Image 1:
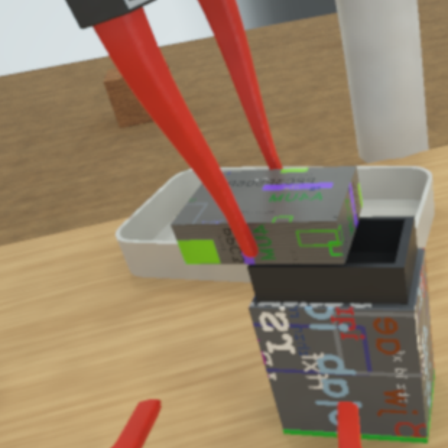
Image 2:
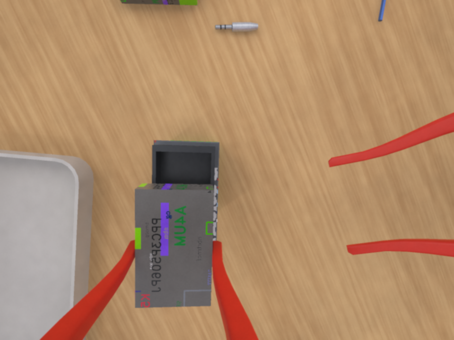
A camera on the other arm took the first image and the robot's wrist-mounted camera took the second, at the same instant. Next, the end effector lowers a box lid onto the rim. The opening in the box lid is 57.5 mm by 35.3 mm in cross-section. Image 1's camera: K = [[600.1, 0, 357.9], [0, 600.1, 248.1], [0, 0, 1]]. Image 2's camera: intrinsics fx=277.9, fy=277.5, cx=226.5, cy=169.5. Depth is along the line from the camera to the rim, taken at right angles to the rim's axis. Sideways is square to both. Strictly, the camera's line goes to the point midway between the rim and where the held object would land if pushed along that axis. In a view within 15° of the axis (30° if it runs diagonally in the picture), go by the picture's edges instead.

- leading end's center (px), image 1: [277, 234]
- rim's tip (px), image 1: [333, 240]
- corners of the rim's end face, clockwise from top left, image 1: [274, 218], [414, 215], [404, 267], [246, 267]
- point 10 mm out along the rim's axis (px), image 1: [329, 216]
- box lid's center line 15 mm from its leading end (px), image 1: [268, 200]
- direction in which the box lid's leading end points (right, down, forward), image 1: [0.14, 0.81, 0.57]
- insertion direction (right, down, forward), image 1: [0.12, 0.83, 0.54]
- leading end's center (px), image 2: [177, 237]
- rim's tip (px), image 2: [183, 197]
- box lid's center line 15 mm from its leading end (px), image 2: [174, 247]
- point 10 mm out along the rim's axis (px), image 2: [181, 200]
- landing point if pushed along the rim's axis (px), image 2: [177, 236]
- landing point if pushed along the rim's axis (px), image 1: [278, 237]

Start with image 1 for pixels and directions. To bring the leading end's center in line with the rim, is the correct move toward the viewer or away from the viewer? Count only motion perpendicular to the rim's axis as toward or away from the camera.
toward

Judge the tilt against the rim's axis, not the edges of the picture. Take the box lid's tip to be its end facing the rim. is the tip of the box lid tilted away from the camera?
yes

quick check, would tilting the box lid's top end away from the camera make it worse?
no

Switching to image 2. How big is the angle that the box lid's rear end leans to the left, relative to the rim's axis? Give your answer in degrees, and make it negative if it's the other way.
-2

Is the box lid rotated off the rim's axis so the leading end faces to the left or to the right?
left
